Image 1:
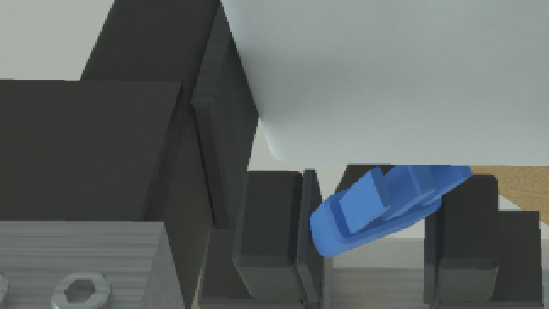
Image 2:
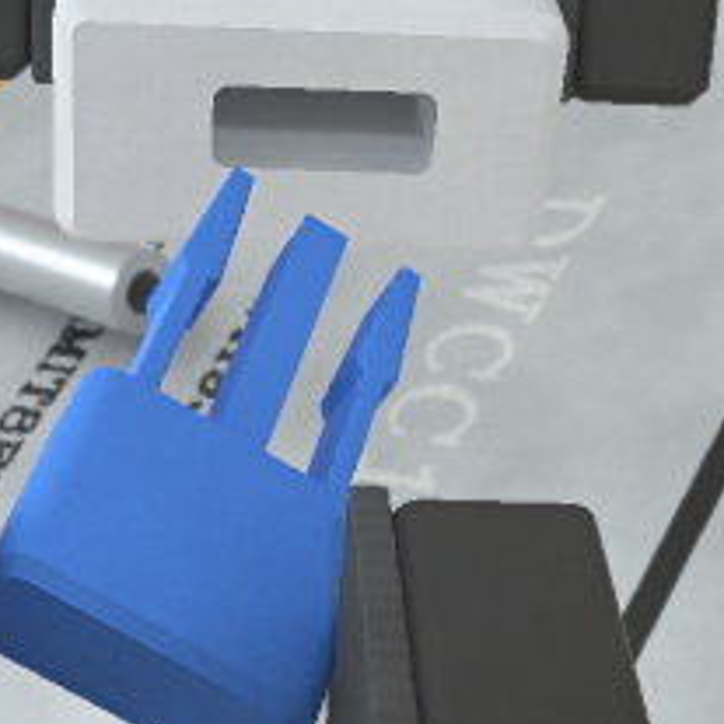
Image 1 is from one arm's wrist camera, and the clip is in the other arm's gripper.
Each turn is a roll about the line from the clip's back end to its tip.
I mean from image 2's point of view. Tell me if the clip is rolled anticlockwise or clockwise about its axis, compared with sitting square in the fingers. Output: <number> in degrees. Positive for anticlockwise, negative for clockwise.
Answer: -23
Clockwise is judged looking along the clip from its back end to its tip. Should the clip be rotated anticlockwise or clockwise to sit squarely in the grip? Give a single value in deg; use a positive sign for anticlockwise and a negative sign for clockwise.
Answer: 23
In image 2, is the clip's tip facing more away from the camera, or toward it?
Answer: away
